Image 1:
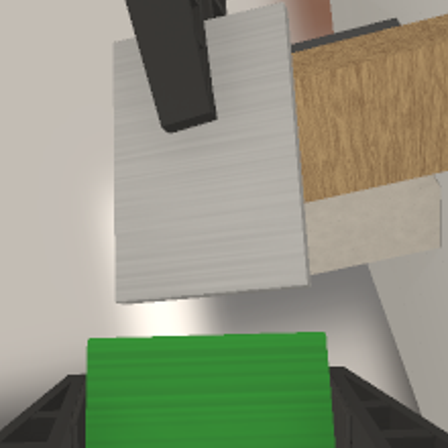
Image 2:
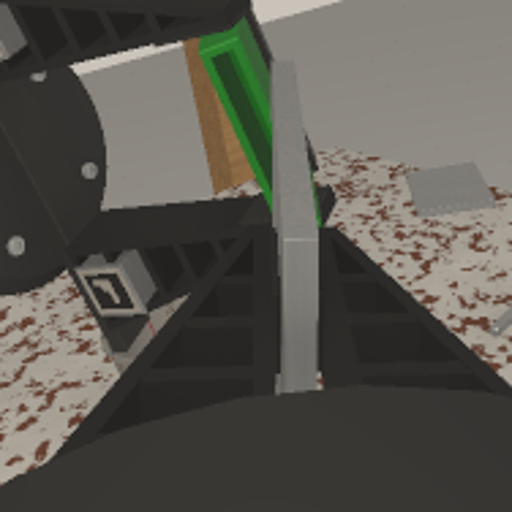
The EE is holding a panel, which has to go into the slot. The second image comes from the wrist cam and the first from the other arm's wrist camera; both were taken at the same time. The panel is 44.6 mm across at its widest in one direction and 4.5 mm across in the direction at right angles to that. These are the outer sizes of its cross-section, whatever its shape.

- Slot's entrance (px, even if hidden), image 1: (206, 336)
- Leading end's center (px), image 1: (209, 295)
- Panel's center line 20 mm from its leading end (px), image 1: (205, 208)
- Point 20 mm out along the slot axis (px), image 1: (203, 245)
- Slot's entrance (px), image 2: (262, 144)
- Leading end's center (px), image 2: (282, 161)
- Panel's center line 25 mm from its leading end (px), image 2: (287, 224)
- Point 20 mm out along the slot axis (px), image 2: (265, 188)
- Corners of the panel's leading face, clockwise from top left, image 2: (271, 60), (294, 59), (293, 255), (272, 256)
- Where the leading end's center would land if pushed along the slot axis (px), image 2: (280, 142)
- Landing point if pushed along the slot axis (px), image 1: (211, 338)

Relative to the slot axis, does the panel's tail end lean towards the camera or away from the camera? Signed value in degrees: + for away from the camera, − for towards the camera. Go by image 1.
-1

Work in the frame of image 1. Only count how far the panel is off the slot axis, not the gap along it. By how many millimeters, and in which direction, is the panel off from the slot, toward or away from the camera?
3.7 mm away from the camera

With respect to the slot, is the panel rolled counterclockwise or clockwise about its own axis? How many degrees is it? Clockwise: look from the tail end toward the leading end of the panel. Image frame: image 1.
22 degrees clockwise

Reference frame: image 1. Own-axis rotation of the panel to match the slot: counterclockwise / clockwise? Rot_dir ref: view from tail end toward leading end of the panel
Counterclockwise

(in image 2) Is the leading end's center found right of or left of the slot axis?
Right

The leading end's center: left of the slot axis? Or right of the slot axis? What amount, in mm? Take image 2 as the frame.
3.9 mm right
